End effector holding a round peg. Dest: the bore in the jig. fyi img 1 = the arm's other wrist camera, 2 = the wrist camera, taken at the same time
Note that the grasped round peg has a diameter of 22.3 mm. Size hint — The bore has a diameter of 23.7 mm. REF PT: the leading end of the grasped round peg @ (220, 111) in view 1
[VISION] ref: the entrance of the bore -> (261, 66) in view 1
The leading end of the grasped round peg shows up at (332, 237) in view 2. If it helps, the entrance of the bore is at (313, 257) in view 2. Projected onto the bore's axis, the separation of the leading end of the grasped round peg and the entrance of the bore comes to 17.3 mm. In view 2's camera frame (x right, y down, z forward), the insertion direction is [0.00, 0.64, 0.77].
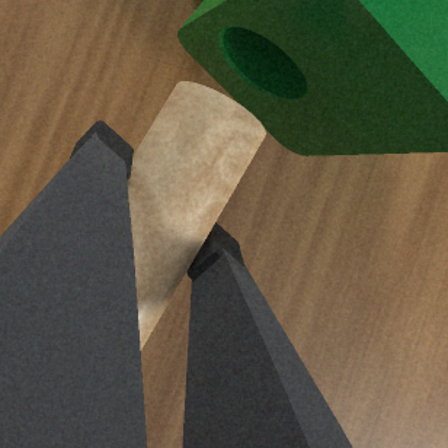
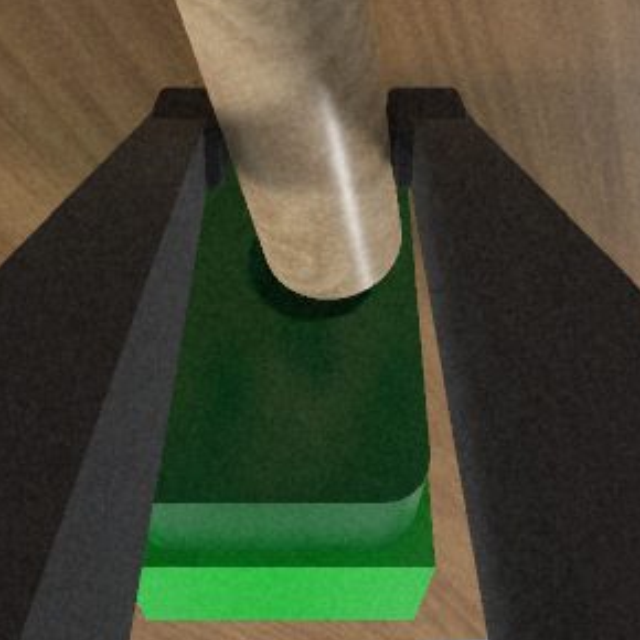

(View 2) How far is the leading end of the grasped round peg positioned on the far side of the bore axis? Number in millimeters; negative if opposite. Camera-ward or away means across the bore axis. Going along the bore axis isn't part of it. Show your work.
View 2: tip at (332, 237), bore at (313, 257)
View 1: tip at (220, 111), bore at (261, 66)
Let g be the gap along the axis, d the offset away from view 2's camera, and s the offset to the right in view 2
s ≈ 3.0 mm
In view 2 it looks 3.3 mm out along the axis: 0.51 g + 0.86 d - 0.02 s = 3.3
In view 1 it looks 12.7 mm out along the axis: 0.91 g + 0.4 d - 0.13 s = 12.7
Solving: g = 17.1 mm, d = -6.3 mm
Final answer: -6.3

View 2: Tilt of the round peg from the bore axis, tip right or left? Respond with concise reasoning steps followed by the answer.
Tip at (332, 237)
50 mm back along its center line: (279, 14)
If it were straight, that would be at (340, 13)
The difference has a component of 60.8 px left
At about 8.37 px/mm, that's 60.8 / 8.37 = 7.3 mm
Its tail end leans asin(7.3 / 50) = 8° that way, so its tip points right
Final answer: Right

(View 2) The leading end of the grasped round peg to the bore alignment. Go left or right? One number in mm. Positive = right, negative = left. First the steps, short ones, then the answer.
Tip at (332, 237), bore at (313, 257)
Gap along the axis ≈ 17.3 mm
Pushed straight in, it lands at (330, 289)
Its miss has a component of 17.1 px right
Scale that way ≈ 5.63 px/mm
Offset = 17.1 / 5.63 = 3.0 mm
Final answer: -3.0
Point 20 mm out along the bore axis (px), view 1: (210, 131)
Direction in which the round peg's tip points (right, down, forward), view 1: [0.51, -0.85, 0.12]
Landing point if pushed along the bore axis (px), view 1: (266, 53)

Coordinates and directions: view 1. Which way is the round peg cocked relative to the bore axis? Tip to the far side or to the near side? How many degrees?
Near side, 3 degrees
